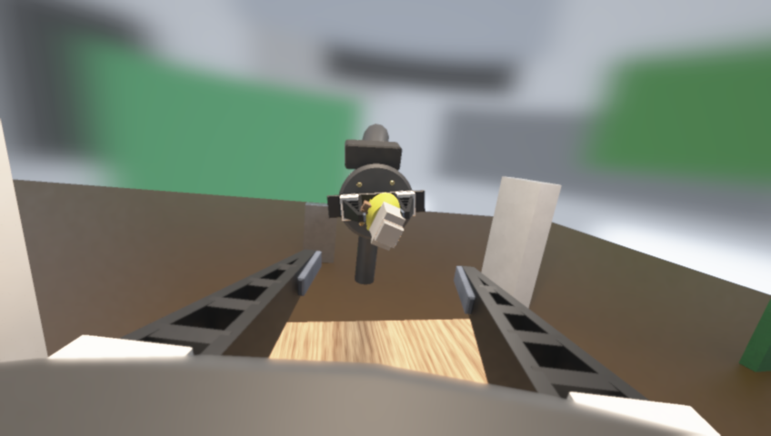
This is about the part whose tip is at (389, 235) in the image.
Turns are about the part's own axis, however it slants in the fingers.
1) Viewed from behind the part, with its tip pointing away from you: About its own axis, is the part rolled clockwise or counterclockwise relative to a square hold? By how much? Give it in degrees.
counterclockwise, 28°

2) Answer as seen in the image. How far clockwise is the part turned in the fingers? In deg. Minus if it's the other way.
28

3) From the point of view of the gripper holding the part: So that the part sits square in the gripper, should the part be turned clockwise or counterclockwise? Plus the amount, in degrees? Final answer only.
clockwise, 28°
